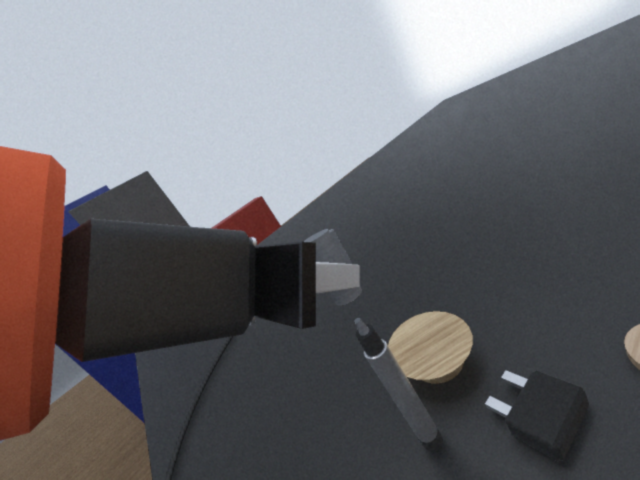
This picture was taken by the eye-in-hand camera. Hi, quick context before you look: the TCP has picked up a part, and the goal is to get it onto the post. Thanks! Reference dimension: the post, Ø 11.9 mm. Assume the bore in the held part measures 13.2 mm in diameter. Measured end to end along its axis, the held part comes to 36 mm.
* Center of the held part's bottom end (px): (348, 296)
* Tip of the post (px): (357, 320)
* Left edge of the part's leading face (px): (336, 304)
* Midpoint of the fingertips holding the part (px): (342, 275)
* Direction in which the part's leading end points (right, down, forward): [0.49, 0.86, 0.18]
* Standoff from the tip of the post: 16.1 mm
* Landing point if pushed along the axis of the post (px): (362, 319)
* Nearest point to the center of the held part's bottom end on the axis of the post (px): (343, 298)
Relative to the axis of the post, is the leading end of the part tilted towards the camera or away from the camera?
Towards
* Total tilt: 9°
